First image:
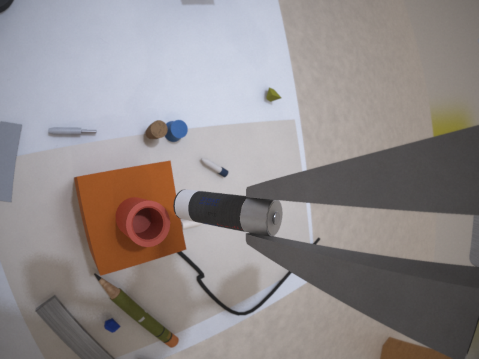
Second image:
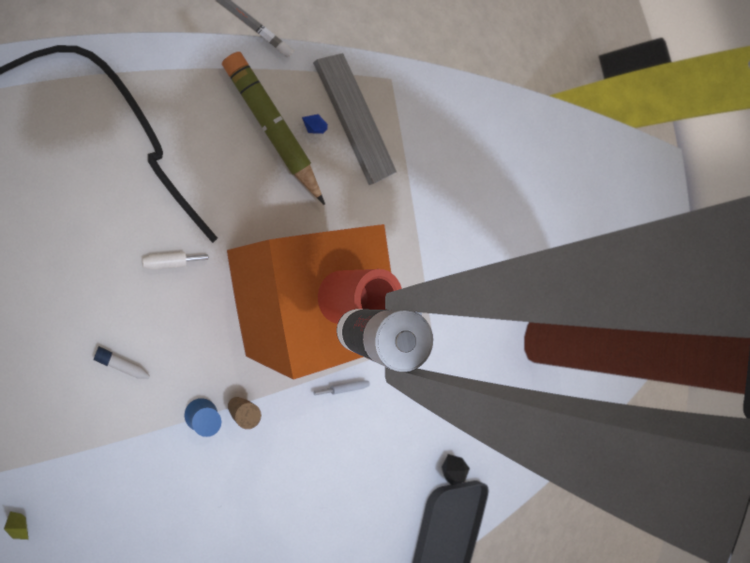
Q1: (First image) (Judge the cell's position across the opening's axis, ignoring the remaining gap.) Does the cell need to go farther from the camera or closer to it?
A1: Closer to the camera, by 16 mm.
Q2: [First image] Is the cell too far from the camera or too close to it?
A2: Too far from the camera, by 16 mm.
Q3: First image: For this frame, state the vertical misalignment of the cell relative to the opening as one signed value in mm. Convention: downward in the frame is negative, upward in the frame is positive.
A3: +21 mm
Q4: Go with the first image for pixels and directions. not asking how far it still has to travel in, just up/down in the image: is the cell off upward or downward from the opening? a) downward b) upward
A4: b
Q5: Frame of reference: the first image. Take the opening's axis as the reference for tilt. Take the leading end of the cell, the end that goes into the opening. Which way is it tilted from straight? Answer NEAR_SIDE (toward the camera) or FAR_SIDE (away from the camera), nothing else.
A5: NEAR_SIDE
